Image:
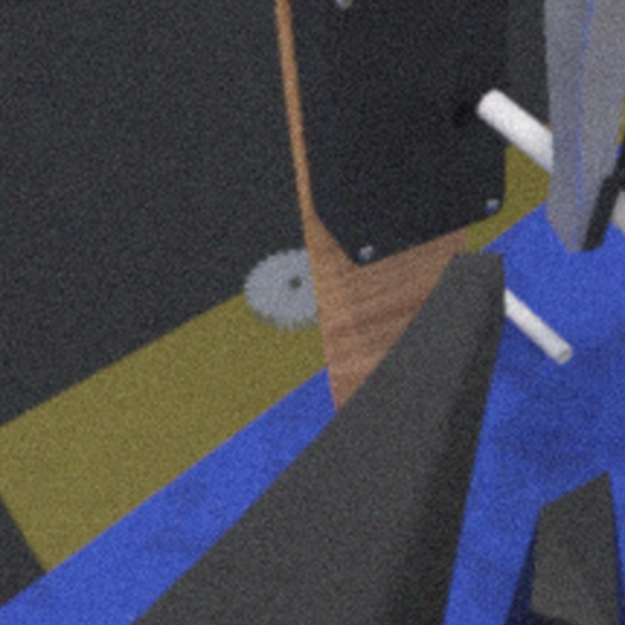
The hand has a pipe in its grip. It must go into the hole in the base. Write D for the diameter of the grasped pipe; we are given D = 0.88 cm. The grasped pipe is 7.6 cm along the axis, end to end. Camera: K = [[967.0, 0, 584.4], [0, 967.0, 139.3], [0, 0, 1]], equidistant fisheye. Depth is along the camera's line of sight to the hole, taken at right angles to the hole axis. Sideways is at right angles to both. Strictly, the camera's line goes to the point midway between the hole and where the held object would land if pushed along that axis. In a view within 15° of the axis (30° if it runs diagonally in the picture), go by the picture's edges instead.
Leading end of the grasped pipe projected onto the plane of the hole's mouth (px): [479, 95]

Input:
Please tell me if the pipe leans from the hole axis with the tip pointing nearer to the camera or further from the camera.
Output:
Nearer

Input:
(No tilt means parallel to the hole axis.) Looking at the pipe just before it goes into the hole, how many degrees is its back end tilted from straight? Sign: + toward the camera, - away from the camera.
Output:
-14°
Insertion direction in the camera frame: [-0.60, -0.48, 0.65]
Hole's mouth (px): [464, 116]
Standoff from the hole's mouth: 5.6 mm
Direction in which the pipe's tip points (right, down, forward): [-0.71, -0.55, 0.44]
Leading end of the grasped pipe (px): [489, 104]
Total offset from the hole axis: 7.7 mm
